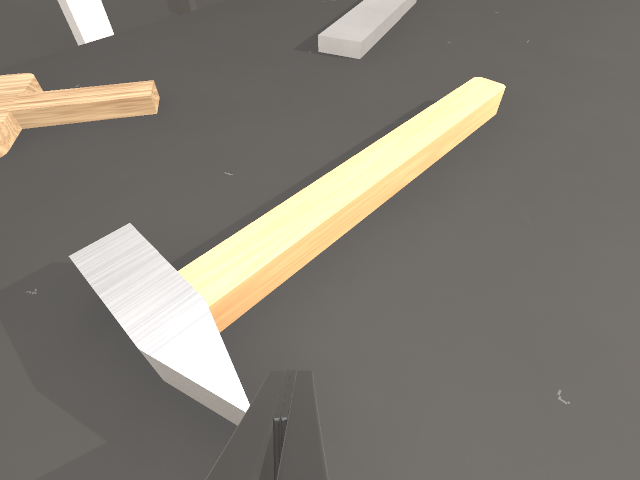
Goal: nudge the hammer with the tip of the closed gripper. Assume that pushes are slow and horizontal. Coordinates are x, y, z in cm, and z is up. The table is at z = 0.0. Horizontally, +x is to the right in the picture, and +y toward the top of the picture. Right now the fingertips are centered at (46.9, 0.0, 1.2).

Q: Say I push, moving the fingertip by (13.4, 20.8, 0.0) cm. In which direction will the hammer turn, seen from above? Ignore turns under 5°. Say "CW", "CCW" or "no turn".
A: no turn

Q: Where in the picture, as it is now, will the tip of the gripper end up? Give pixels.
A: (494, 96)
